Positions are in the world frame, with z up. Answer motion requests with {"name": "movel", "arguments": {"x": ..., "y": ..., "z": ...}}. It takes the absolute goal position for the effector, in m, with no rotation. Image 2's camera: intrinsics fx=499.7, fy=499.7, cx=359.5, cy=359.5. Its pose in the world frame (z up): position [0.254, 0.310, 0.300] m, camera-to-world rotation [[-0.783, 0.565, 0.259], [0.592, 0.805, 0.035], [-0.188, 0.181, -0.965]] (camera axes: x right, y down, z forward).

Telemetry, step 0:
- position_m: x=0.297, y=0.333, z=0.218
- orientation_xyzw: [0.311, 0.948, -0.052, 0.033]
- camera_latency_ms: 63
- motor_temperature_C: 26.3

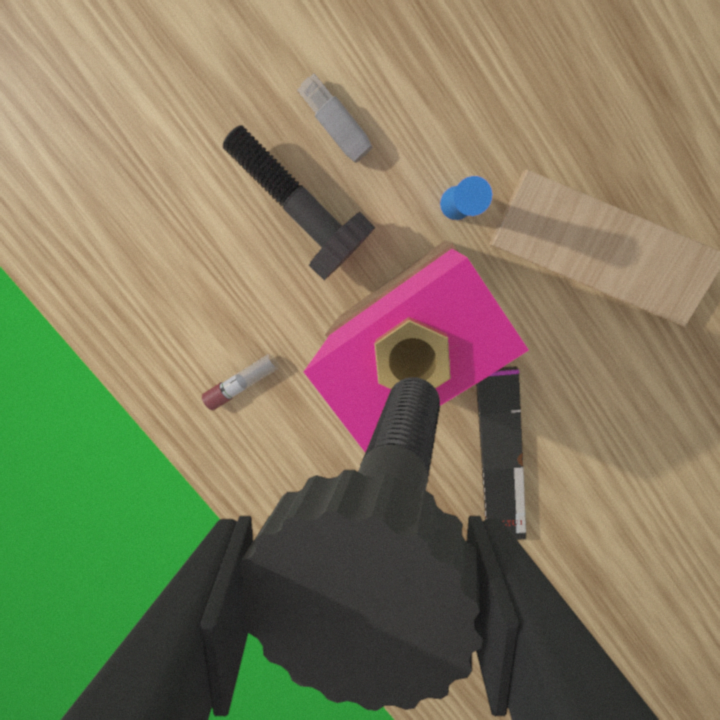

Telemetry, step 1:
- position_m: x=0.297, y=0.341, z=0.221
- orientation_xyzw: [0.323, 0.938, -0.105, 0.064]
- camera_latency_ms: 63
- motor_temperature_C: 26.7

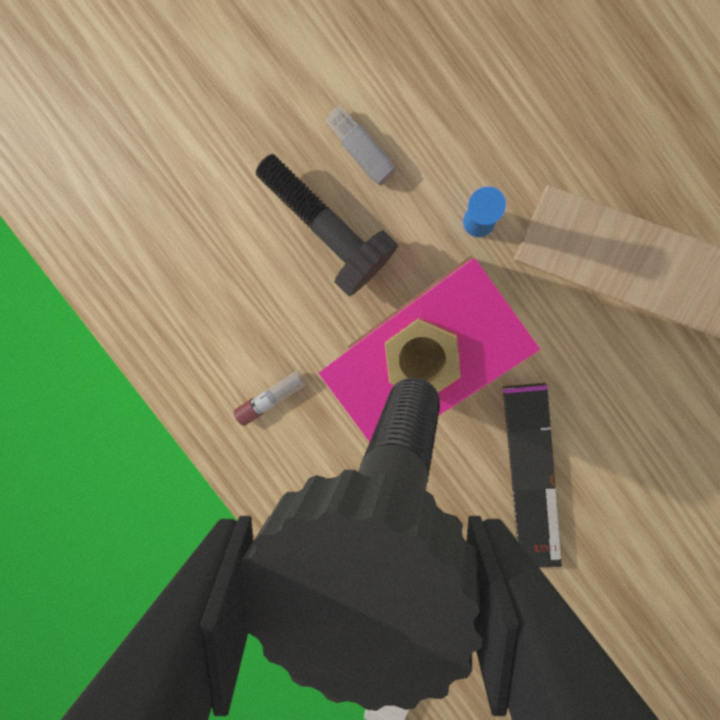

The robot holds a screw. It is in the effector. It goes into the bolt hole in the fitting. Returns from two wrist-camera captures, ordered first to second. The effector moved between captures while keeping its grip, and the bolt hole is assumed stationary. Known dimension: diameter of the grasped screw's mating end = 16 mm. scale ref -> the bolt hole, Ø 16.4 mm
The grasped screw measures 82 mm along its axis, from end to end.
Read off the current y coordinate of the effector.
0.341
